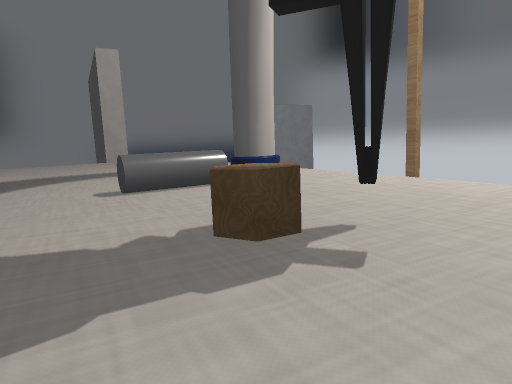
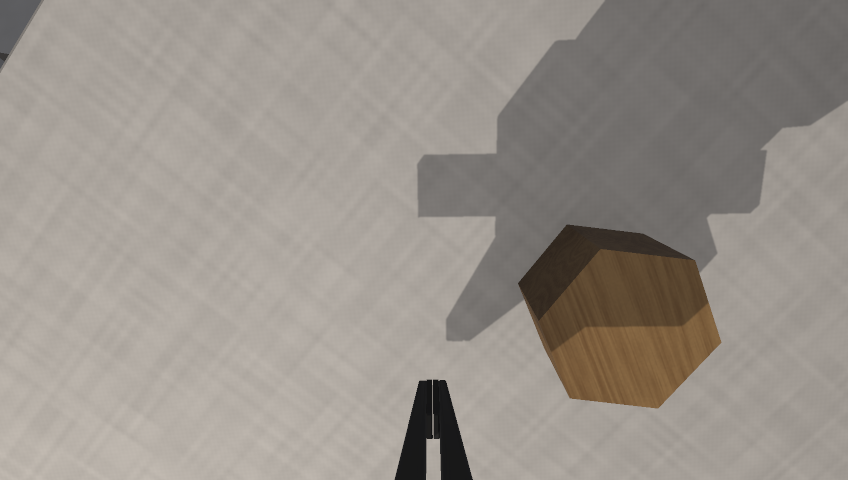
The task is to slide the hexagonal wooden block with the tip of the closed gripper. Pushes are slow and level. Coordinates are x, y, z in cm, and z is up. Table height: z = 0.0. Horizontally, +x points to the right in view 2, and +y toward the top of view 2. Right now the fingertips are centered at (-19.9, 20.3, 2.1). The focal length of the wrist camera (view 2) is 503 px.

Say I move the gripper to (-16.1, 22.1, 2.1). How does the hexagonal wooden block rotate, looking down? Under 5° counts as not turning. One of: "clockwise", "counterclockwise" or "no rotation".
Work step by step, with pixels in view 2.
The push goes from (432, 390) to (567, 336).
In view 2, it goes mostly right.
The center of mass is at (609, 309). Projected to the push's height, it's at (614, 315).
The push's line passes through the center of mass.
Pushing right, through the center of mass, slides it with almost no turn.
Answer: no rotation
